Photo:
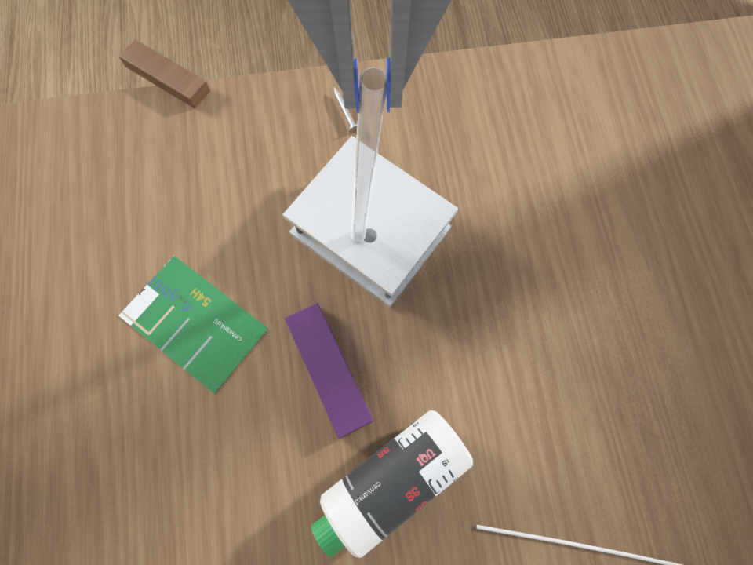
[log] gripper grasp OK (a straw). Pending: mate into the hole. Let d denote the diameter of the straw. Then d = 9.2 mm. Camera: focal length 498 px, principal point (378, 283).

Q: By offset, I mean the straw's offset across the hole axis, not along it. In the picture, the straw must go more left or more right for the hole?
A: More right
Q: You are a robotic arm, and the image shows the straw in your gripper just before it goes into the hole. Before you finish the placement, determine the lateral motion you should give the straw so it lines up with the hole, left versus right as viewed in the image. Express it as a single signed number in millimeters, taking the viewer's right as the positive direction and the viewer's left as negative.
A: +7 mm
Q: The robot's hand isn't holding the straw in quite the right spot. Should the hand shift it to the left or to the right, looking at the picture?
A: It should shift it to the right.
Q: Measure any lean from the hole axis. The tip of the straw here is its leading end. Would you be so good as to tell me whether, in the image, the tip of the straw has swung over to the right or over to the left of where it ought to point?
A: It has swung 3° over to the left.
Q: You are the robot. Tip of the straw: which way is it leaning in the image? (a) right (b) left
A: b
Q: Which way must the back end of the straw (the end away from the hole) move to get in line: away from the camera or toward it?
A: Away from the camera
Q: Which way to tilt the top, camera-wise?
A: Away from the camera.
